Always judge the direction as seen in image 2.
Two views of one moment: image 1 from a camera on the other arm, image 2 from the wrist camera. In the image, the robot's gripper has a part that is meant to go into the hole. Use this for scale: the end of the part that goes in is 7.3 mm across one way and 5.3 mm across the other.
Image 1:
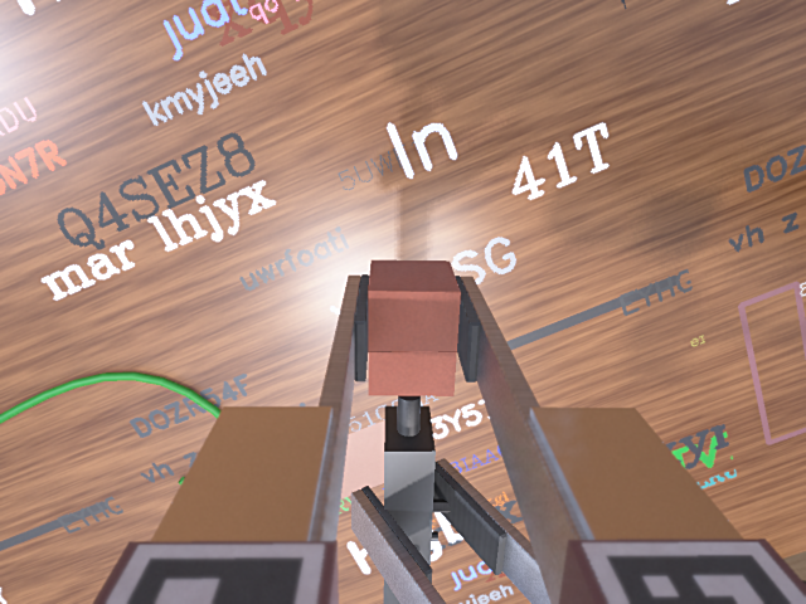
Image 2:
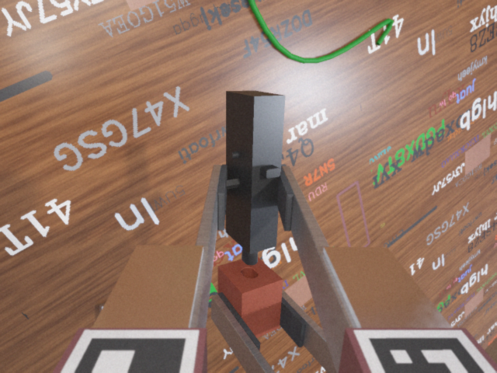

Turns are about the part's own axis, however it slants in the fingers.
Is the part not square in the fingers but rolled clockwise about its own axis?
no
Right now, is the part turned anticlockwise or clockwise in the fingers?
anticlockwise
